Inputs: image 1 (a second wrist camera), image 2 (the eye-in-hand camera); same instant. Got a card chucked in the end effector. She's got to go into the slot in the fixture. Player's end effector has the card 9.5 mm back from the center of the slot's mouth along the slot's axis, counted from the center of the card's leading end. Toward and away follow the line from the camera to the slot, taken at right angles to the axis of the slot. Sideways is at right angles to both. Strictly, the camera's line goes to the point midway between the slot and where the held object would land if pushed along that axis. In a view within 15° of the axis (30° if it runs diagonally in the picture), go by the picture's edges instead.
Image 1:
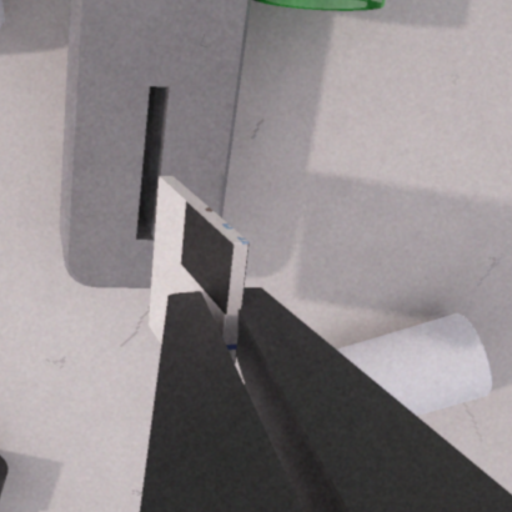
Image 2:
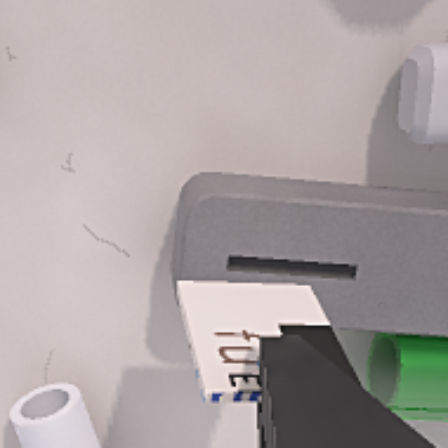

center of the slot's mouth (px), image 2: (292, 267)
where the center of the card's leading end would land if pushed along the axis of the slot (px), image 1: (151, 230)
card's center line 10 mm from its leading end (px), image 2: (254, 317)
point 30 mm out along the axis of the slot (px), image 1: (185, 236)
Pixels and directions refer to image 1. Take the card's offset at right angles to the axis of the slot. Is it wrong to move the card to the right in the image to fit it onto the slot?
No
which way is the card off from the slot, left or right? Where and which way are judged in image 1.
left
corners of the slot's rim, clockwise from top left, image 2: (228, 255), (358, 265), (354, 280), (226, 270)
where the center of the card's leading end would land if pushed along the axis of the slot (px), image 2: (235, 267)
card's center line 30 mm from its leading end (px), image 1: (225, 330)
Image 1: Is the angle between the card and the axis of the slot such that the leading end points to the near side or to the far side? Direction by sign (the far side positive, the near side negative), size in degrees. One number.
1
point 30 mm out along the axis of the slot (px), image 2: (330, 339)
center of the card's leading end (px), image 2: (243, 287)
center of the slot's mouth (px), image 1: (152, 166)
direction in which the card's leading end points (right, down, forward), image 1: [-0.16, -0.39, 0.91]
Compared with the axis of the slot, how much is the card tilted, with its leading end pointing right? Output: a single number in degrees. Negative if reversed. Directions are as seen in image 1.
-8
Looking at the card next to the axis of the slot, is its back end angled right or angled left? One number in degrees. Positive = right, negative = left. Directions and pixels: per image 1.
8
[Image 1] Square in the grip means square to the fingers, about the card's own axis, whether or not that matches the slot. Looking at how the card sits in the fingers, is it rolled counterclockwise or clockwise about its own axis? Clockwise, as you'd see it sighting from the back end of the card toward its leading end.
clockwise
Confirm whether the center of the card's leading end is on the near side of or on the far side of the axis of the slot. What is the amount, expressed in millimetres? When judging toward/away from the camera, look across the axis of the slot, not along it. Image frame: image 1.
far side, 10.0 mm
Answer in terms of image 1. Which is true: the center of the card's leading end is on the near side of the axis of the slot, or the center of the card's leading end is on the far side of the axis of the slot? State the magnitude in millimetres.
far side, 10.0 mm
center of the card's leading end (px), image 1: (159, 252)
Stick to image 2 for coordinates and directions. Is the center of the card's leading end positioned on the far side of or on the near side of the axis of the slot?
near side
